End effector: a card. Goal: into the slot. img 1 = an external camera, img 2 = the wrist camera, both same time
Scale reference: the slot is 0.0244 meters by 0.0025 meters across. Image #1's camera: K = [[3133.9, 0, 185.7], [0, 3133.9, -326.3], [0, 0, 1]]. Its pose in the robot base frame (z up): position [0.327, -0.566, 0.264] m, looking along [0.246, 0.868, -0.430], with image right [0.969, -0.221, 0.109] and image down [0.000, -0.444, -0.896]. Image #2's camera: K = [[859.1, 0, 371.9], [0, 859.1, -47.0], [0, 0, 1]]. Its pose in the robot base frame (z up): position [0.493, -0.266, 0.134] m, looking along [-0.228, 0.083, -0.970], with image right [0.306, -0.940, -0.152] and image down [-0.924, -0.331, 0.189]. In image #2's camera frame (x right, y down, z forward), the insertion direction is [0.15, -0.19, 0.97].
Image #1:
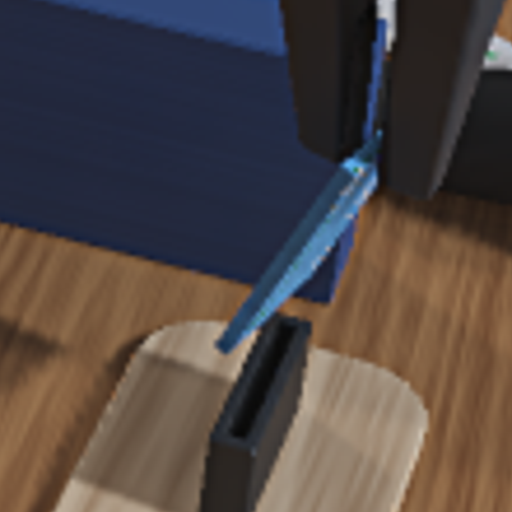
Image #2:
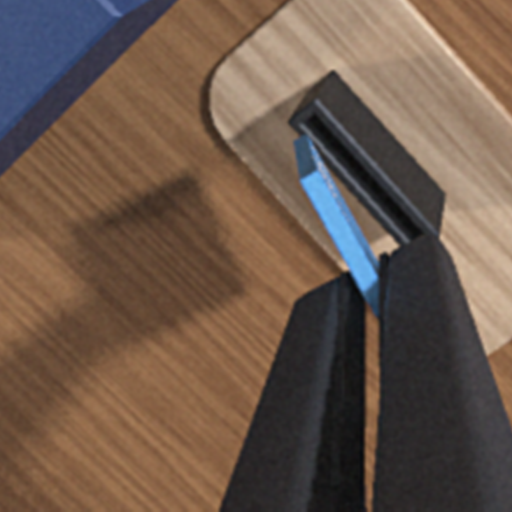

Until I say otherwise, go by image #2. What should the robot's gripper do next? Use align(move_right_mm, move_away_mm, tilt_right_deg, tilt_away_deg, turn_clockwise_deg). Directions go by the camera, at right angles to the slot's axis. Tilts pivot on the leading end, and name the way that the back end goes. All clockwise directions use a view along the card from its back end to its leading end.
align(1.2, -0.9, -9, 20, -12)
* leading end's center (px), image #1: (262, 311)
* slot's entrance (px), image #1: (262, 377)
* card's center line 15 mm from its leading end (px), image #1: (320, 229)
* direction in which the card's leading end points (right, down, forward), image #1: [-0.47, 0.76, 0.45]
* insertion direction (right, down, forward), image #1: [-0.11, 0.90, 0.43]
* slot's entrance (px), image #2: (363, 180)
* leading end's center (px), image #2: (342, 213)
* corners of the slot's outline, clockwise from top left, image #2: (302, 124), (314, 114), (424, 235), (411, 245)
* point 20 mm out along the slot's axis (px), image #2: (337, 250)
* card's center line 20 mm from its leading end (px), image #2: (355, 249)
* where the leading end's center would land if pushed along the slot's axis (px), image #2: (353, 182)
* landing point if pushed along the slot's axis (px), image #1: (253, 371)
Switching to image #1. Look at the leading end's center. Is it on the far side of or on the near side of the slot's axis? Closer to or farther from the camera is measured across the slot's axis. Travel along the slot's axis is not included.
far side
